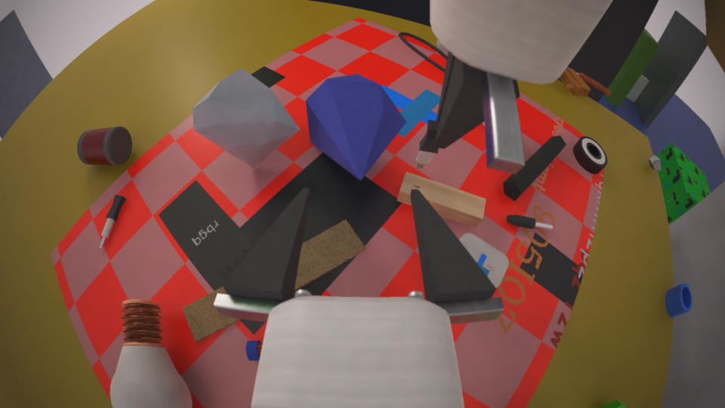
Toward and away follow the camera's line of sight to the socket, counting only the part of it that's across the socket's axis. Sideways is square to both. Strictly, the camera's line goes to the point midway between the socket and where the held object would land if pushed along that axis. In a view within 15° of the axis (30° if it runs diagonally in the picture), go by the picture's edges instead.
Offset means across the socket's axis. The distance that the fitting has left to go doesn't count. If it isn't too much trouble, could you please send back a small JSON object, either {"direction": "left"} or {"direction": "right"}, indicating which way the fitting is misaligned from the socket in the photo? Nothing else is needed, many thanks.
{"direction": "left"}

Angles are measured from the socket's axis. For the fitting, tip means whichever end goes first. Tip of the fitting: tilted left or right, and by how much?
Left by 3°

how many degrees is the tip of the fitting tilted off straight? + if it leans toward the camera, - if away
-10°

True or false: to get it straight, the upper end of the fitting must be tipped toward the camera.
False

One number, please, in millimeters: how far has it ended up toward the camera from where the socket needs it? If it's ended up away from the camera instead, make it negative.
-7.5 mm
